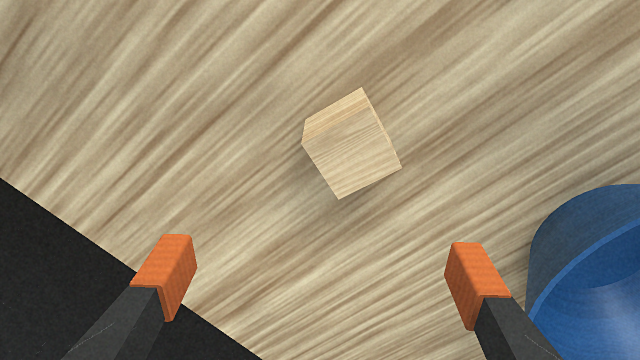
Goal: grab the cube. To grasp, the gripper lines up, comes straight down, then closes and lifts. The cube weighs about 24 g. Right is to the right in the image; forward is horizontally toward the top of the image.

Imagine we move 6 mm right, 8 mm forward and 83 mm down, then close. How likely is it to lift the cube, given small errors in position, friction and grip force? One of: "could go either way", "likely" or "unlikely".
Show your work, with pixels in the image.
Open fingertips: (258, 134) and (413, 138)
Their height above the table: 10 mm
Way in: clear.
The fingers overlap it by 24 mm from their tips.
Width at the pads: 46 mm
Once gripped, the pads press on it about 10° from head-on.
Weight: about 24 g
Center of mass: (350, 142), 0 mm horizontally from the middle of where it's gripped
The pads can hold that.
Answer: likely

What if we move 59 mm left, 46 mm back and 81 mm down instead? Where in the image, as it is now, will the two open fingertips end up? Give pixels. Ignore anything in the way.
(155, 221) and (291, 225)

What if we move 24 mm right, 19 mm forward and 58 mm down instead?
(286, 131) and (470, 136)

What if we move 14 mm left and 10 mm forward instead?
(143, 226) and (405, 233)

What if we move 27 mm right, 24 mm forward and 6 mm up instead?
(272, 197) and (570, 205)
